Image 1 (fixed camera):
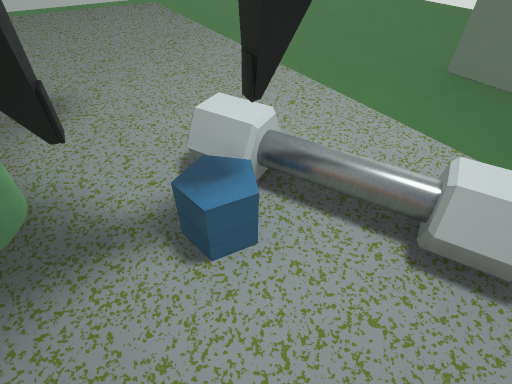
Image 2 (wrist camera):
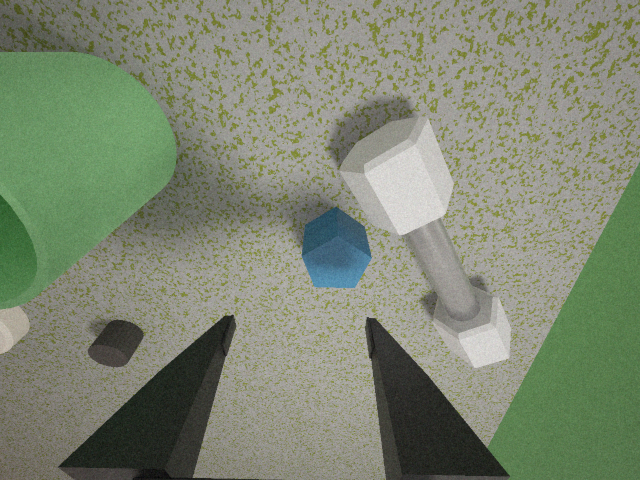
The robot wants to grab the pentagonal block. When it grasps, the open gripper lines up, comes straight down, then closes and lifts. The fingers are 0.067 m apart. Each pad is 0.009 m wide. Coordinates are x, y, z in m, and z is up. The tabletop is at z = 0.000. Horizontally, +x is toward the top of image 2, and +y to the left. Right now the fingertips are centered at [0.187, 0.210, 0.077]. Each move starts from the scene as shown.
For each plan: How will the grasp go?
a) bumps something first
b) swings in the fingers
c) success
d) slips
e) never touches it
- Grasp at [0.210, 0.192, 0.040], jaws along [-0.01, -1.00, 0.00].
e
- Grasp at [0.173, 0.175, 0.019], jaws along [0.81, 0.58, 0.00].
a
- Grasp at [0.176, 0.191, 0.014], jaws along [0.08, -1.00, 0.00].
c
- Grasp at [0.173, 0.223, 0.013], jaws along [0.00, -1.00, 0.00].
a
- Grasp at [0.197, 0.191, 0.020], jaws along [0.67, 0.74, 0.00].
c
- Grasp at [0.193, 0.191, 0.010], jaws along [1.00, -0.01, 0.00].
c
